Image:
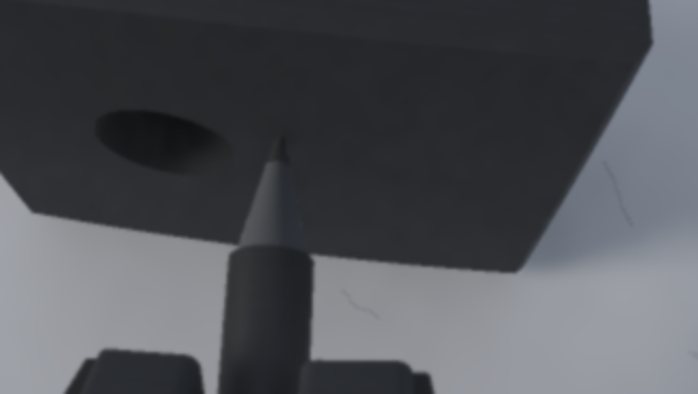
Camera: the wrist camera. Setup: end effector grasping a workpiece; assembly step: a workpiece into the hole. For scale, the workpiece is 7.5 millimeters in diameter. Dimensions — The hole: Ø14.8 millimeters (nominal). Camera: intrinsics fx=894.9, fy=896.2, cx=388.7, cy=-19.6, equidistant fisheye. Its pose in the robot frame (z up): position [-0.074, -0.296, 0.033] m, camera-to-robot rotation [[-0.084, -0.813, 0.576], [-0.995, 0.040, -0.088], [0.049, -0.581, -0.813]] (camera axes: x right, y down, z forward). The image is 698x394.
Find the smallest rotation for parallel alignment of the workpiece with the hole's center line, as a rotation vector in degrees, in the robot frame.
[-1, -4, -5]
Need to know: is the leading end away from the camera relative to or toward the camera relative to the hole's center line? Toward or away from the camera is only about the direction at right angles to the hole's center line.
toward
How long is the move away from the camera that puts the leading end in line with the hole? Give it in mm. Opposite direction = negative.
7.8
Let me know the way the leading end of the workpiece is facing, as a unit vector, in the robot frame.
[0.99, -0.09, -0.07]
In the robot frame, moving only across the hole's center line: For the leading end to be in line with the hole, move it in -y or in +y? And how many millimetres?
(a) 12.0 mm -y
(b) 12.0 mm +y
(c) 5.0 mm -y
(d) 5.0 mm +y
b
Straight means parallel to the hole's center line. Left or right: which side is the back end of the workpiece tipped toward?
Right
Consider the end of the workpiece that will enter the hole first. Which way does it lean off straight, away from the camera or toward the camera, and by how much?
Away from the camera, 5°
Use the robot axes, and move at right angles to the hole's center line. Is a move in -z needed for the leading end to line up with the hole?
yes
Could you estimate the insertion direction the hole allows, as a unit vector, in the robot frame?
[0.99, -0.17, 0.00]
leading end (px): (280, 137)
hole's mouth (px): (164, 144)
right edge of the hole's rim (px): (236, 159)
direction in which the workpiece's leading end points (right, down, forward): [0.00, -0.77, 0.64]
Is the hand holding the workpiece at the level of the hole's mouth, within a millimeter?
yes
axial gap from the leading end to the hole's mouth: 0.2 mm
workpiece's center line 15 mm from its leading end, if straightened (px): (255, 291)
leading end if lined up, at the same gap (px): (164, 146)
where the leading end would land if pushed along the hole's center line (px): (280, 135)
